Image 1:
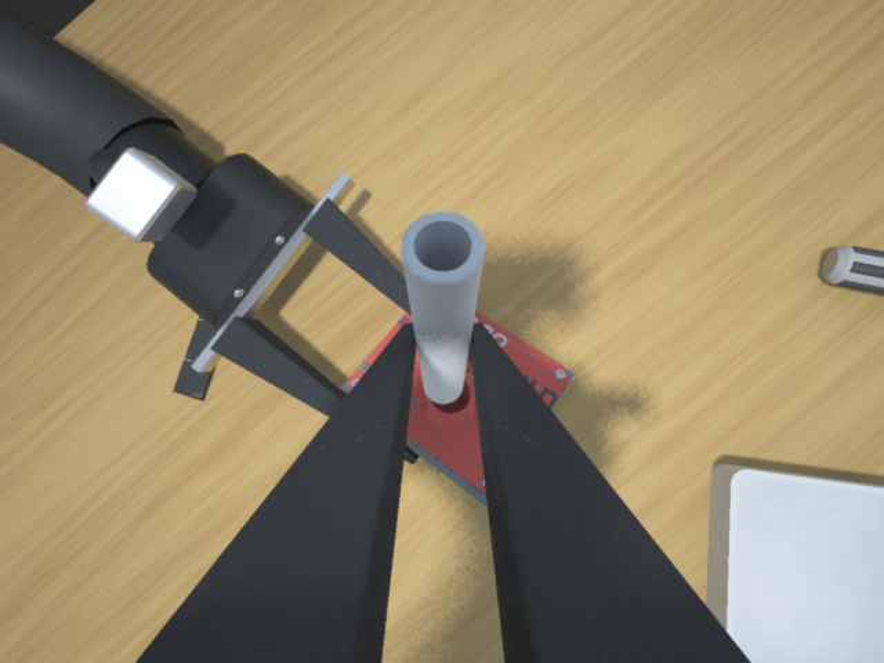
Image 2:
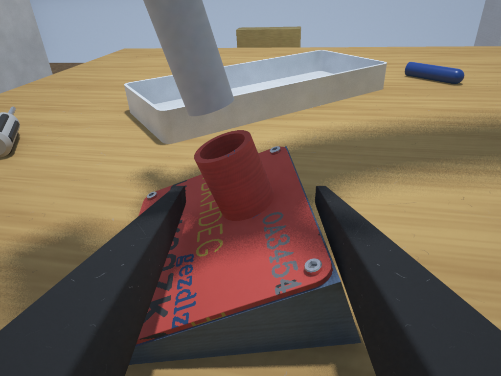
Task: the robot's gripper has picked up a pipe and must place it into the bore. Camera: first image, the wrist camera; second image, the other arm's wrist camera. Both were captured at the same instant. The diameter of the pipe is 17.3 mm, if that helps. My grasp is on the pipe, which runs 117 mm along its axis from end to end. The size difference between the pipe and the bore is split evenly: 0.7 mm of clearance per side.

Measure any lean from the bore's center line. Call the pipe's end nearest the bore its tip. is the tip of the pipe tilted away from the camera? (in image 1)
yes
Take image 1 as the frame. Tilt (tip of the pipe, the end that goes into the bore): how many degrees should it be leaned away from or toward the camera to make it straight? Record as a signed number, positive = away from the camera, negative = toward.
-4.6°
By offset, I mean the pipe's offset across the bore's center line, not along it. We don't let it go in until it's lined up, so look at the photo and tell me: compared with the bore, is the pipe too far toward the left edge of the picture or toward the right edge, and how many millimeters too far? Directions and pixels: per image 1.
Toward the left edge, 3 mm
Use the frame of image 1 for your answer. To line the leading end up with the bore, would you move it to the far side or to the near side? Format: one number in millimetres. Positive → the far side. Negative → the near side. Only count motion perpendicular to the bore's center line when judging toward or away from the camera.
1
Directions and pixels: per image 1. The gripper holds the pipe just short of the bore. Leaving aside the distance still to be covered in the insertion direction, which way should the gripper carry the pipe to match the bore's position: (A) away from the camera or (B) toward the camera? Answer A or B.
A
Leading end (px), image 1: (443, 384)
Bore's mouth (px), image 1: (450, 393)
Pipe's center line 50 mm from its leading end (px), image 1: (443, 348)
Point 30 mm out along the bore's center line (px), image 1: (451, 371)
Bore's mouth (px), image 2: (222, 145)
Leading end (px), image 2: (211, 106)
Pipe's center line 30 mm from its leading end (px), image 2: (179, 17)
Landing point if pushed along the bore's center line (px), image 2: (228, 145)
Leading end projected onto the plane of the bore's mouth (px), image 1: (443, 395)
